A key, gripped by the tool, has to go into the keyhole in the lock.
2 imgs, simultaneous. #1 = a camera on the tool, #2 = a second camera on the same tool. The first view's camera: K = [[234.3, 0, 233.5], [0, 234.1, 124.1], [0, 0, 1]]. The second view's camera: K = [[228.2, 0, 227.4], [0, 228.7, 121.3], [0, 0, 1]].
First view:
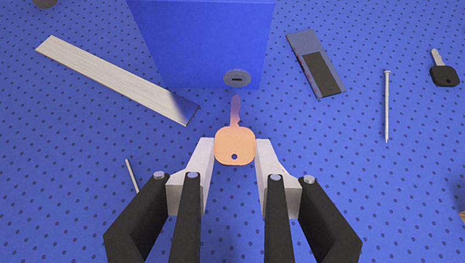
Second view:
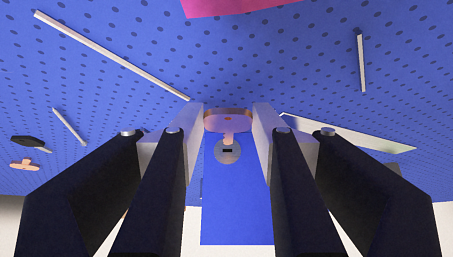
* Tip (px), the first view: (236, 95)
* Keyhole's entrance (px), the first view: (237, 79)
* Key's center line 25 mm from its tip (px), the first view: (235, 125)
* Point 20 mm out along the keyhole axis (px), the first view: (236, 102)
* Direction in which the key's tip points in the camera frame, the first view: [0.04, -0.89, 0.46]
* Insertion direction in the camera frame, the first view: [0.03, -0.91, 0.41]
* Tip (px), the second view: (227, 143)
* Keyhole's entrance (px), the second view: (227, 150)
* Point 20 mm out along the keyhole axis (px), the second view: (227, 141)
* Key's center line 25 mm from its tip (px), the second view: (227, 130)
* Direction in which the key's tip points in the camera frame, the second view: [-0.01, 0.39, 0.92]
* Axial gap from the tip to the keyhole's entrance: 13.6 mm
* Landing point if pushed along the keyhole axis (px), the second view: (227, 149)
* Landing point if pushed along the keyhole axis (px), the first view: (237, 80)
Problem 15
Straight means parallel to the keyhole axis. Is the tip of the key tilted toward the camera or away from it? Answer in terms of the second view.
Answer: away
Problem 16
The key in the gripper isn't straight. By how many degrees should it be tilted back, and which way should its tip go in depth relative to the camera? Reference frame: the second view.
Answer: 3°, tip toward the camera
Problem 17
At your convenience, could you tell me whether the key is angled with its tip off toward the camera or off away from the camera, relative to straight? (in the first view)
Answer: Away
